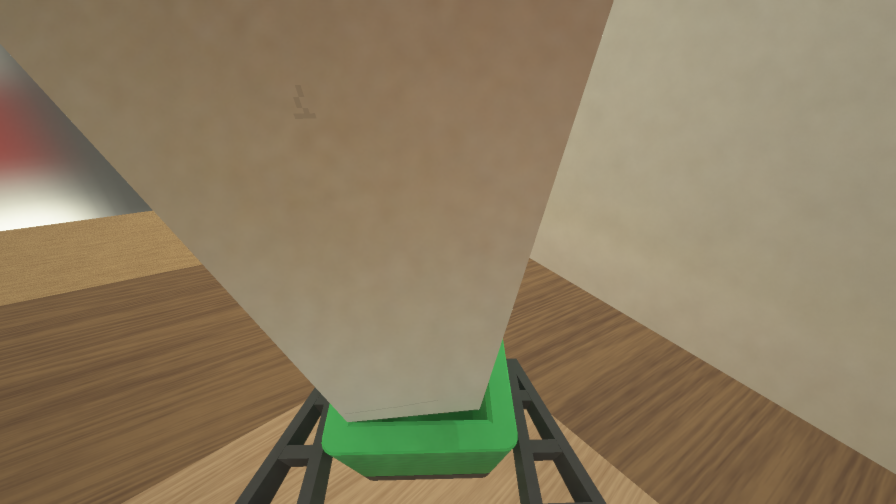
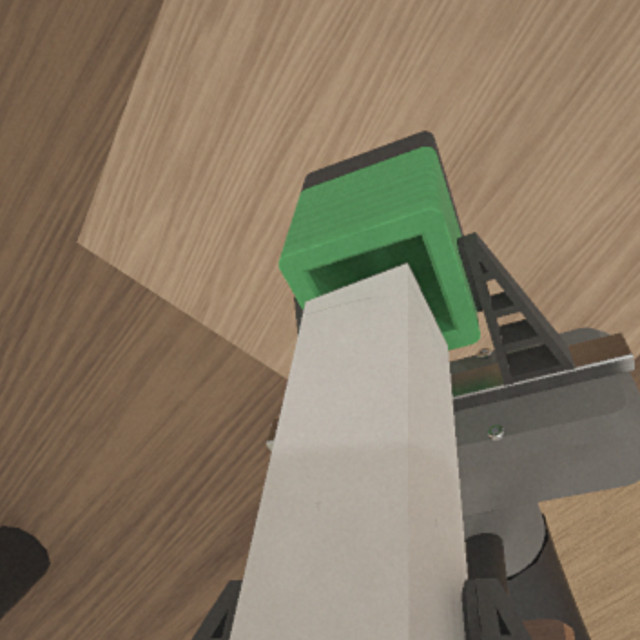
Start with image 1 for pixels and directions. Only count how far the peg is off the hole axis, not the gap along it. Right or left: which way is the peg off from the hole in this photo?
It's off to the left.

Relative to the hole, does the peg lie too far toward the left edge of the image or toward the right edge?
It lies too far toward the left edge.

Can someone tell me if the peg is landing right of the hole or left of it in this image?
It's landing left of it.

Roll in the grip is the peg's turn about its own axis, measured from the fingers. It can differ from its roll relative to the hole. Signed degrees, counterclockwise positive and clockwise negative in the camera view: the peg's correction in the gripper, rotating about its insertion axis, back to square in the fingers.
-24°

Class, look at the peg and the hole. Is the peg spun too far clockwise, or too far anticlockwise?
anticlockwise

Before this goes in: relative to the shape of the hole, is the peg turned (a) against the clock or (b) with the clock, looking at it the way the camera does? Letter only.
a

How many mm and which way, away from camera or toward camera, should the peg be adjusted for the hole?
1 mm away from the camera.

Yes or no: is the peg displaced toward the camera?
Yes

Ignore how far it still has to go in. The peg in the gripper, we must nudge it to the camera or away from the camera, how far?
Away from the camera, 1 mm.
